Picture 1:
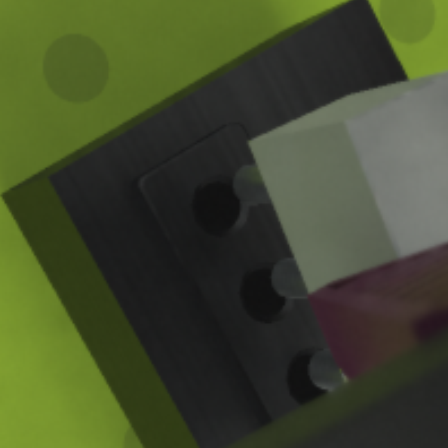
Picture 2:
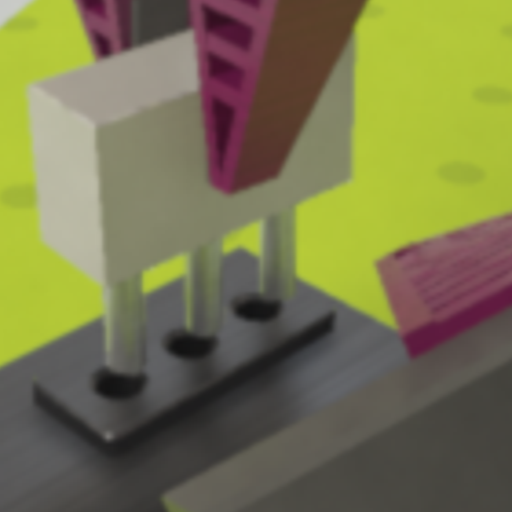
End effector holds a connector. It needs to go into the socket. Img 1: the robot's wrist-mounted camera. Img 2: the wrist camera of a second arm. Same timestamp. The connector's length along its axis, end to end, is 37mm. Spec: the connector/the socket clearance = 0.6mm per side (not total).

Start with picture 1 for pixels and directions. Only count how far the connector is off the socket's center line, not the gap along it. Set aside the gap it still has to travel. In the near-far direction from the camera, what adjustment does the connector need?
Move it nearer the camera.
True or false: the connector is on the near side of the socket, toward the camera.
False
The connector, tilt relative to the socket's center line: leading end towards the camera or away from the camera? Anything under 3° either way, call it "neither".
neither
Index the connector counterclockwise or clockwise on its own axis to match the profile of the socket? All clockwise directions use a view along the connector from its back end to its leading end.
Counterclockwise
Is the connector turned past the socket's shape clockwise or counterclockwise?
clockwise
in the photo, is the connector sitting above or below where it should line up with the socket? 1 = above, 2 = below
1
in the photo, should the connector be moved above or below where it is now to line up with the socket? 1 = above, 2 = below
2
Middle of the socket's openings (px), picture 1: (267, 292)
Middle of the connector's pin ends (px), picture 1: (289, 277)
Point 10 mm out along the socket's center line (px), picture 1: (306, 290)
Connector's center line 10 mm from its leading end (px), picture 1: (330, 278)
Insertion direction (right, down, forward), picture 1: [-0.31, 0.04, 0.95]
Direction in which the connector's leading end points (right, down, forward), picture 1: [-0.32, 0.00, 0.95]
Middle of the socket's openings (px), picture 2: (190, 342)
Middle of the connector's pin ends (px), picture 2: (205, 325)
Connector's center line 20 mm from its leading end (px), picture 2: (201, 187)
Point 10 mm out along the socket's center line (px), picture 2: (190, 276)
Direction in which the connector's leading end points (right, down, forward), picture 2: [0.02, 0.87, 0.50]
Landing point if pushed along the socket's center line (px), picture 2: (205, 346)
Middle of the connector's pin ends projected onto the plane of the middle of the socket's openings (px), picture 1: (276, 278)
